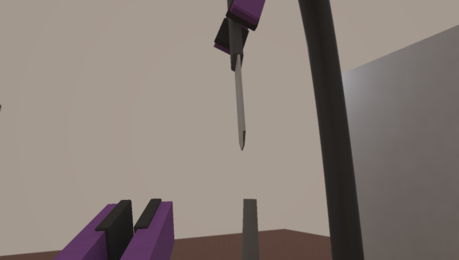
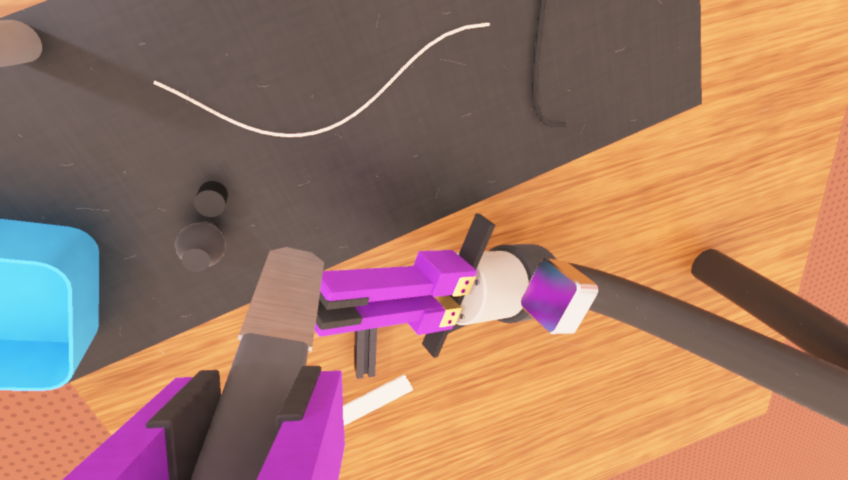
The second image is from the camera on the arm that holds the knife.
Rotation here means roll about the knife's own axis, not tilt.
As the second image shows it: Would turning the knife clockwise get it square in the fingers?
no
